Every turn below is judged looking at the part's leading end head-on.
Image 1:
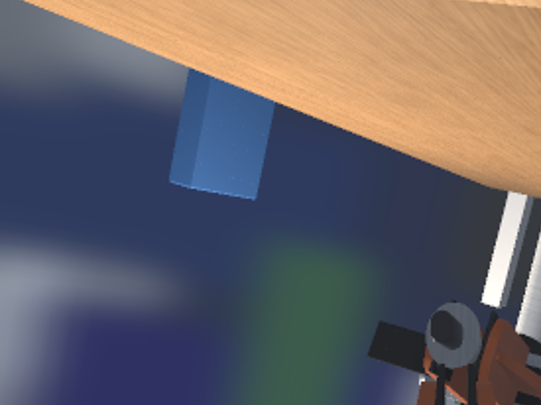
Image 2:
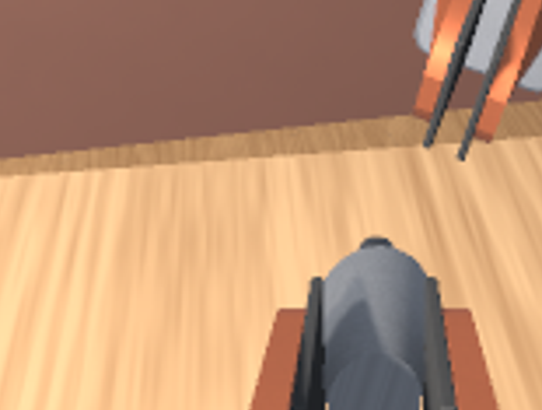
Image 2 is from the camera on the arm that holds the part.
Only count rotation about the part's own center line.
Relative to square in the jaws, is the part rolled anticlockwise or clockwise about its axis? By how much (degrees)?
anticlockwise, 16 degrees

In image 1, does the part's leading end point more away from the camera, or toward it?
toward

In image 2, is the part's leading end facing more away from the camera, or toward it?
away
